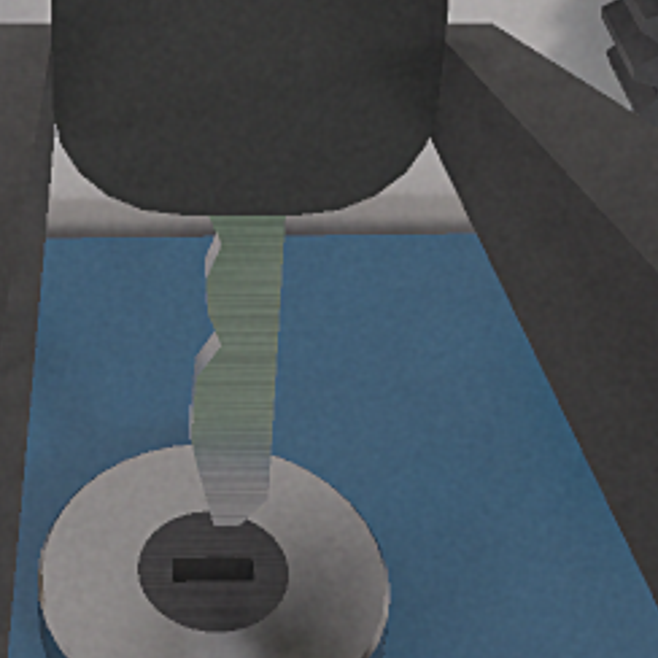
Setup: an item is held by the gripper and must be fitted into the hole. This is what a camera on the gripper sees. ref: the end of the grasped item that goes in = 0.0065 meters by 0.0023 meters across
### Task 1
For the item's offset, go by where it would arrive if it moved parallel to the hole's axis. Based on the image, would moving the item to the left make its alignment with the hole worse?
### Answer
No
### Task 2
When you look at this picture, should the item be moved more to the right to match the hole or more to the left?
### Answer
left
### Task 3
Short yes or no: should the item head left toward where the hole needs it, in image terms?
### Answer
Yes
